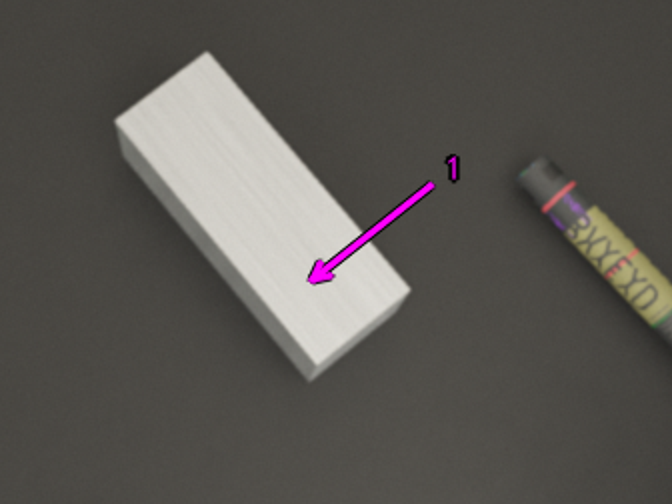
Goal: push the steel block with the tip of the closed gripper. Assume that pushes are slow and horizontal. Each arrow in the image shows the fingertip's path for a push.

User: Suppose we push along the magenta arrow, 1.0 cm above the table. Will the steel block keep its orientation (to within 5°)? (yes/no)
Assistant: no
